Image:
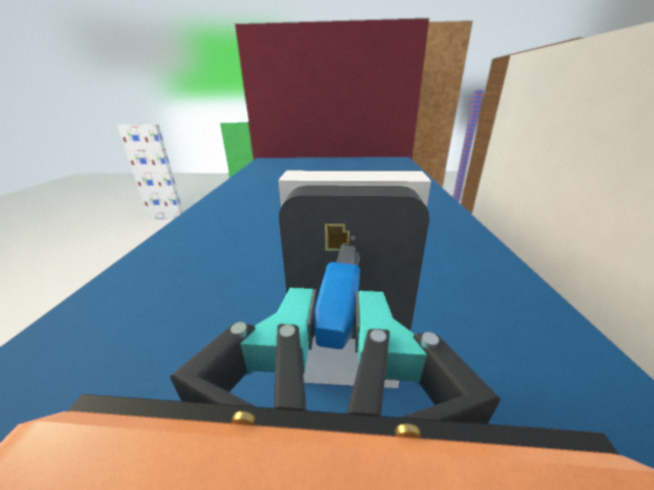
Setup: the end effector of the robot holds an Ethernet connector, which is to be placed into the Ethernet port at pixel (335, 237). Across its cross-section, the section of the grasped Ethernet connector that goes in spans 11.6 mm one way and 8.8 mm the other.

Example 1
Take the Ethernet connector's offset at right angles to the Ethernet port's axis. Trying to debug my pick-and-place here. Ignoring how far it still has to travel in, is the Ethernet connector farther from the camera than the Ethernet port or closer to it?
Farther

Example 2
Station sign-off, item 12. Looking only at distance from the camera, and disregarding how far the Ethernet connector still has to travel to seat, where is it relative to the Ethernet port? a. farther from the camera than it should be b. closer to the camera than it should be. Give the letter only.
a

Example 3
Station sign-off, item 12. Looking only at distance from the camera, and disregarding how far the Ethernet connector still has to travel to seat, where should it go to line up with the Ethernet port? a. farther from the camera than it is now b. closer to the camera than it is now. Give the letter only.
b

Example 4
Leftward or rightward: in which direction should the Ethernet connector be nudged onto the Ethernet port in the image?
Leftward

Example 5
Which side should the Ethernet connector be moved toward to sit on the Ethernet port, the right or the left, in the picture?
left

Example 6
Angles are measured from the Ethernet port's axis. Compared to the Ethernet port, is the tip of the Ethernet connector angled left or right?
Right.

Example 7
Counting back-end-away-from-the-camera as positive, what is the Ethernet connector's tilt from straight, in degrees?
6.4 degrees
